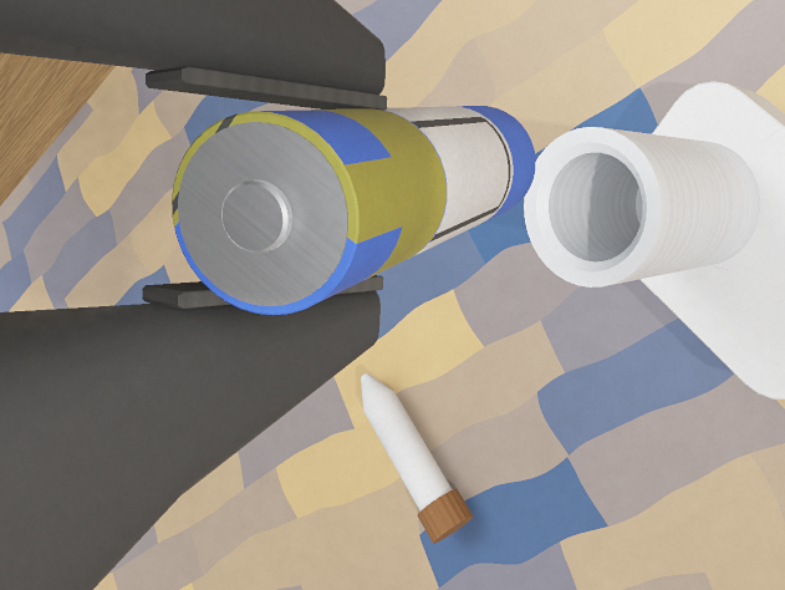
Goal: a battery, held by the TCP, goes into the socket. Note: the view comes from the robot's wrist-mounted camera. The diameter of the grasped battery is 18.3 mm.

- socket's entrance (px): [589, 207]
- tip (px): [482, 161]
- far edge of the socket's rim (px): [543, 206]
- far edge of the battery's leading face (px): [430, 163]
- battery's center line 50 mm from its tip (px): [340, 196]
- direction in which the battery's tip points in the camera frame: [0.19, -0.14, 0.97]
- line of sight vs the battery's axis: 18 degrees
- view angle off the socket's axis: 31 degrees

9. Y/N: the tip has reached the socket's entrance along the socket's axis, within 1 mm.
no
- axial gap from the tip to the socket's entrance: 23.0 mm
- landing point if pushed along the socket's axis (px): [558, 165]

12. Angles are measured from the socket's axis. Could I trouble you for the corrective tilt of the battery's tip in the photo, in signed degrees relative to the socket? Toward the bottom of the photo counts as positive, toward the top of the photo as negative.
+6°

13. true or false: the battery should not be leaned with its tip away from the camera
true

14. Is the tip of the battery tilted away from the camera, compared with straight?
Yes

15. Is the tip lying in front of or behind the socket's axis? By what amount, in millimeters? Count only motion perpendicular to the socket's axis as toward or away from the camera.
behind, 6.8 mm
